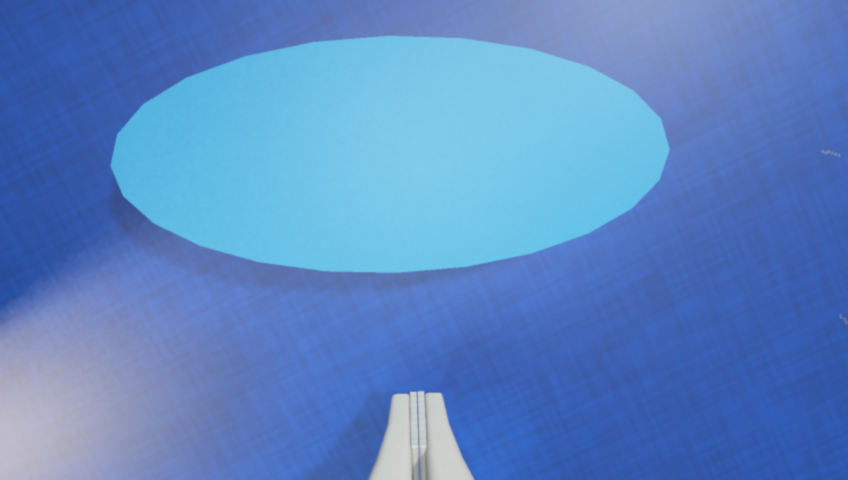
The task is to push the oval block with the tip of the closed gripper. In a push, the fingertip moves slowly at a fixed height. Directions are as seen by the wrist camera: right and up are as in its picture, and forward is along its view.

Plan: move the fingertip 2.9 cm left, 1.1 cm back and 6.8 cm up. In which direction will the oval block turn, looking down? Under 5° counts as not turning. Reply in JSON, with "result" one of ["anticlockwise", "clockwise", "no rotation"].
{"result": "clockwise"}
